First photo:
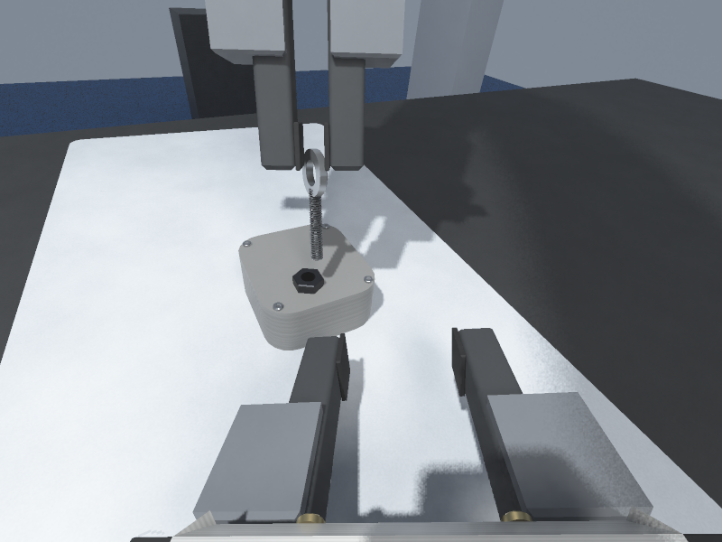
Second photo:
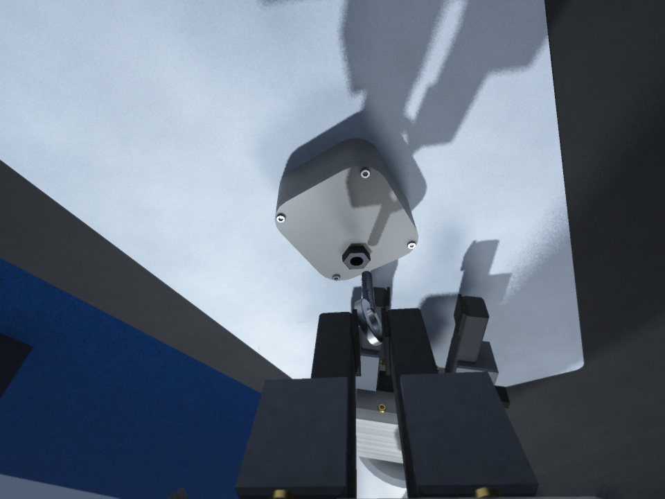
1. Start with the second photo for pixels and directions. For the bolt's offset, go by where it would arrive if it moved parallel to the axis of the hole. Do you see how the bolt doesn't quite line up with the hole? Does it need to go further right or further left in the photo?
It needs to go further left.

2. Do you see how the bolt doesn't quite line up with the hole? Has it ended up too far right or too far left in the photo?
It's ended up too far right.

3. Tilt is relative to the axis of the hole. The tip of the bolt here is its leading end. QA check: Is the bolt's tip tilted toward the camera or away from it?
The tip is tilted 18° away from the camera.

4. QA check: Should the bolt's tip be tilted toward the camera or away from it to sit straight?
The tip should be tilted 18° toward the camera.

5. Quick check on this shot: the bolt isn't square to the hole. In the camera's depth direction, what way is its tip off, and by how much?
Away from the camera, 18°

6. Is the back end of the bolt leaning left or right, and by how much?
Left, 2°

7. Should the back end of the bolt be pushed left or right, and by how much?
Right, 2°

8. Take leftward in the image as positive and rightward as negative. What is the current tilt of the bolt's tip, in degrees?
-2°
